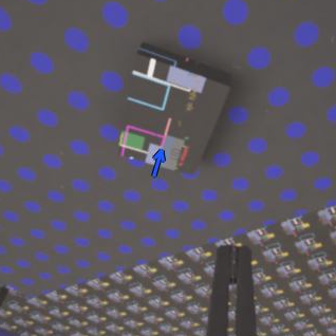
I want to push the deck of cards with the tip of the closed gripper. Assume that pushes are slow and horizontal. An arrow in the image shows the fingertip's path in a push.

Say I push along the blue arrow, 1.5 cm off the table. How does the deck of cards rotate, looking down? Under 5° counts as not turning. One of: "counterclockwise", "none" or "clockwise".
none
